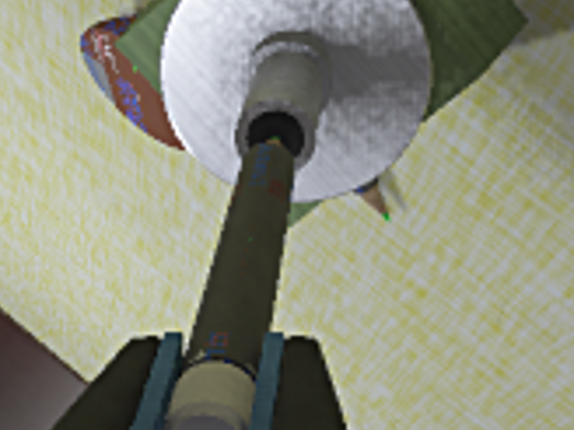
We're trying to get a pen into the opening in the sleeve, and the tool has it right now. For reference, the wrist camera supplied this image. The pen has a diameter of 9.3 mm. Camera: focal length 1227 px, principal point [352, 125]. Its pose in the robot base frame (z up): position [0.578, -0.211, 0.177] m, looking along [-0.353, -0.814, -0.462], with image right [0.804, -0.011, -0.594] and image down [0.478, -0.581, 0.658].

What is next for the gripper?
It's lined up and straight, so push it straight in.
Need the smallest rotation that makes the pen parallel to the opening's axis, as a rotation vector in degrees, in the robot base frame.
[0, 0, 0]
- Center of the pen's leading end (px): [275, 139]
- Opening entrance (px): [275, 138]
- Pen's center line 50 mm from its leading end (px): [251, 245]
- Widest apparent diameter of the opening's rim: 59 px
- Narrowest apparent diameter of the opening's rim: 56 px
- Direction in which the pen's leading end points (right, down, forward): [0.01, -0.29, 0.96]
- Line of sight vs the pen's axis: 18°
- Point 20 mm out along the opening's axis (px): [267, 174]
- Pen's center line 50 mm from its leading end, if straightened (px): [251, 245]
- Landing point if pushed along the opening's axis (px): [275, 138]
